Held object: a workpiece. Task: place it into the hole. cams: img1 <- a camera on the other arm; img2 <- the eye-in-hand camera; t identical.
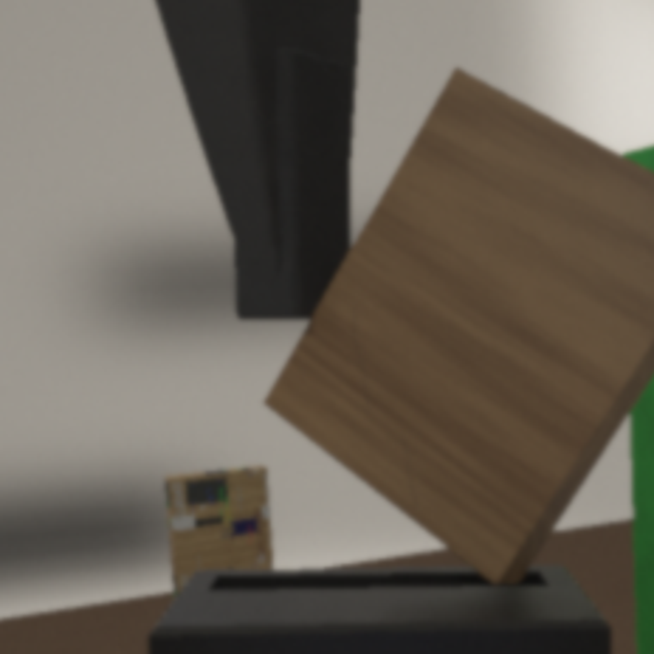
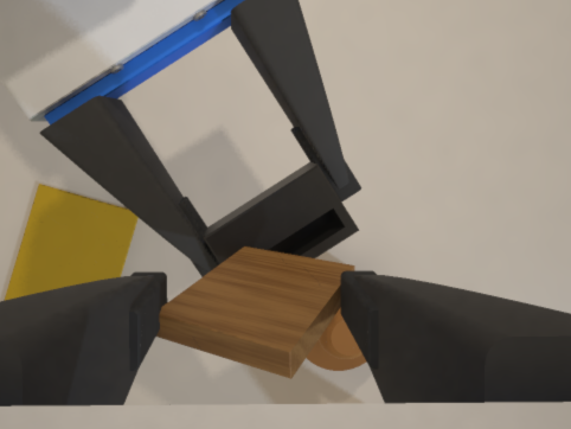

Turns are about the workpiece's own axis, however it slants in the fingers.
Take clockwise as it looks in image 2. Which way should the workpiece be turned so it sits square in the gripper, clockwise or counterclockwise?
Clockwise

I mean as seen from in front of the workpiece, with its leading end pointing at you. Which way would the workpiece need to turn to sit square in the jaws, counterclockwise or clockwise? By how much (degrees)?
3° counterclockwise

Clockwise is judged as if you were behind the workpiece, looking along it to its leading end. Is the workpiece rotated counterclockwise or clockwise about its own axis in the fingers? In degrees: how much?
3° counterclockwise
